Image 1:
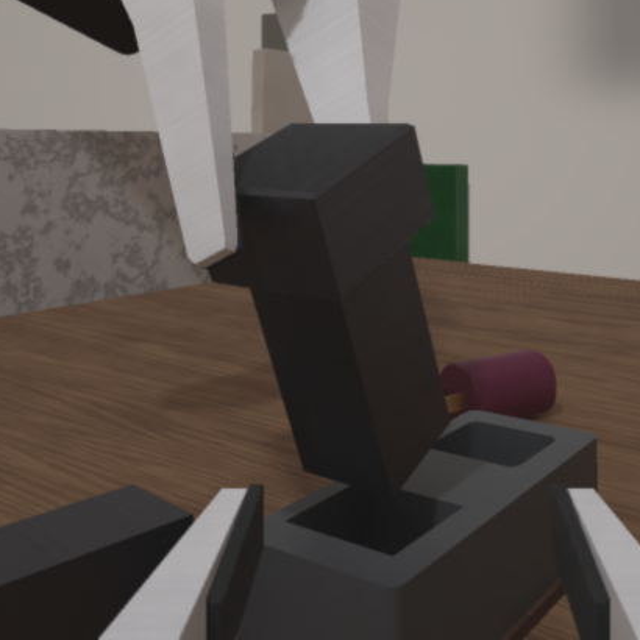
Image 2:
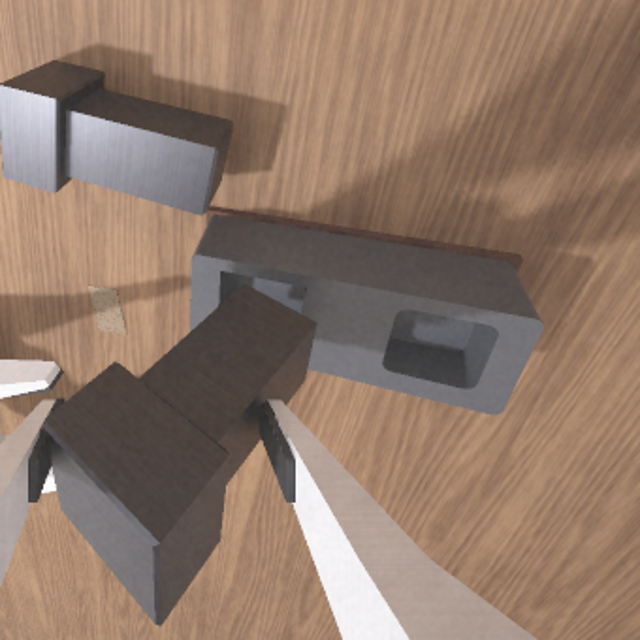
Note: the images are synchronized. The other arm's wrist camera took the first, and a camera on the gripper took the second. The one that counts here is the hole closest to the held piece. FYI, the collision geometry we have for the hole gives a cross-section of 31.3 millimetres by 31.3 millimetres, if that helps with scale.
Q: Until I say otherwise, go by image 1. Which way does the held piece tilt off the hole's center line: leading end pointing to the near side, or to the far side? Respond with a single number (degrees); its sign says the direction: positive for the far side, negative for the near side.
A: +20
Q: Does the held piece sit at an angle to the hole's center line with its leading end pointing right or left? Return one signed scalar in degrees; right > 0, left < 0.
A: +13
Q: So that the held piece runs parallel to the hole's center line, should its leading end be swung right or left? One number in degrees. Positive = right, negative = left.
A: -13
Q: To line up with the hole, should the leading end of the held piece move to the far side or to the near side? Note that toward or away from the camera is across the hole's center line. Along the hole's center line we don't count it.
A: Near side
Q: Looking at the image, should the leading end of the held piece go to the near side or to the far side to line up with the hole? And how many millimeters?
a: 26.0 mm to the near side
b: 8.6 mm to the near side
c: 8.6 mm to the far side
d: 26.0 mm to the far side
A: b
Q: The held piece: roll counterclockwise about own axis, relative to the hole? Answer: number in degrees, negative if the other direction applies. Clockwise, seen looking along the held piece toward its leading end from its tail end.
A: -1
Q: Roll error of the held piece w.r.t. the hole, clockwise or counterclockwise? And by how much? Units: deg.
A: 1 deg clockwise
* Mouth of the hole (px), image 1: (376, 513)
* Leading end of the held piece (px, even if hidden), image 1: (379, 450)
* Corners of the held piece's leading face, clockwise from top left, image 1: (367, 409), (445, 428), (393, 497), (311, 473)
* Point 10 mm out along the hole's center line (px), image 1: (376, 471)
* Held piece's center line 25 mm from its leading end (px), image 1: (356, 366)
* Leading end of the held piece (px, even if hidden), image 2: (276, 329)
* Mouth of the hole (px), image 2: (259, 311)
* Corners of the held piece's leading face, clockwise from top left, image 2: (248, 285), (315, 321), (304, 373), (243, 336)
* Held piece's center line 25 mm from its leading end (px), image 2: (235, 374)
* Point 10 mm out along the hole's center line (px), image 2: (254, 329)
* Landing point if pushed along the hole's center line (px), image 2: (280, 306)
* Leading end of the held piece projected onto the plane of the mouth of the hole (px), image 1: (379, 499)
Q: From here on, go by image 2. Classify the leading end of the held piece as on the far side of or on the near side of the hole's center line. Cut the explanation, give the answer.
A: Near side
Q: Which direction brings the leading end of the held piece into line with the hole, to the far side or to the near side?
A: Far side
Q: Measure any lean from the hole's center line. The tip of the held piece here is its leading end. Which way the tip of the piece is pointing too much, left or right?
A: It points too much to the right.
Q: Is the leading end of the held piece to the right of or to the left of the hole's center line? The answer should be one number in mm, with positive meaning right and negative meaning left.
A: +7.2
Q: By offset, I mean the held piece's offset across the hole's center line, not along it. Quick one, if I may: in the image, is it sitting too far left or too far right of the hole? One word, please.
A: right
